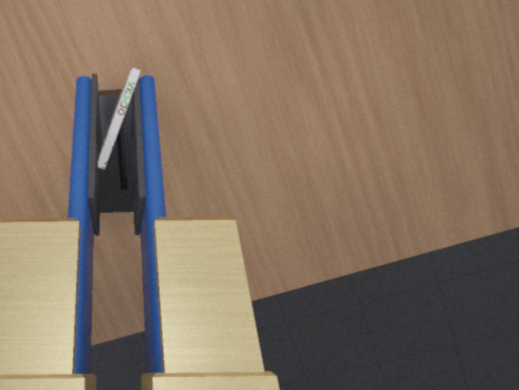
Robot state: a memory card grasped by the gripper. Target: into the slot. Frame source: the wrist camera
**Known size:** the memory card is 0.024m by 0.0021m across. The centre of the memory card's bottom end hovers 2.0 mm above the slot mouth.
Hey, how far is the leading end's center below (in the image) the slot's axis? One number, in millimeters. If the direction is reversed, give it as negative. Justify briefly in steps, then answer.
Leading end at [117, 112], slot at [121, 154]
Gap along the axis ≈ 2.0 mm
Pushed straight in, it lands at [118, 111]
Its miss has a component of 42.7 px toward the top of the picture
Scale that way ≈ 3.03 px/mm
Offset = 42.7 / 3.03 = 14.1 mm
Final answer: -14.1
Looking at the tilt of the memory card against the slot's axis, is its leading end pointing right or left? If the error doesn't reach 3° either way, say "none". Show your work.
Leading end at [117, 112]
30 mm back along its center line: [118, 118]
If it were straight, that would be at [104, 133]
The difference has a component of 13.0 px right
At about 4.25 px/mm, that's 13.0 / 4.25 = 3.1 mm
Its back end leans asin(3.1 / 30) = 6° that way, so its leading end points left
Final answer: left
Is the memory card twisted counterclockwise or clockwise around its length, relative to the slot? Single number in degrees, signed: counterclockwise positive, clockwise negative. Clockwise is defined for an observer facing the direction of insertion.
-24
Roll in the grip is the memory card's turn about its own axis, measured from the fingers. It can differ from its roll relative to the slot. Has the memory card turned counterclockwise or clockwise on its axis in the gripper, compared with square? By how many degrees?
clockwise, 21°
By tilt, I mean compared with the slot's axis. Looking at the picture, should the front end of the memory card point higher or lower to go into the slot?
higher
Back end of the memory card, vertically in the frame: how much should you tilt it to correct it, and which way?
7°, down
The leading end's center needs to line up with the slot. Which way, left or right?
right
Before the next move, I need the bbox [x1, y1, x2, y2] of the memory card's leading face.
[101, 75, 133, 149]
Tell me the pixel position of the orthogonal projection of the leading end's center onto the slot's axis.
[121, 156]
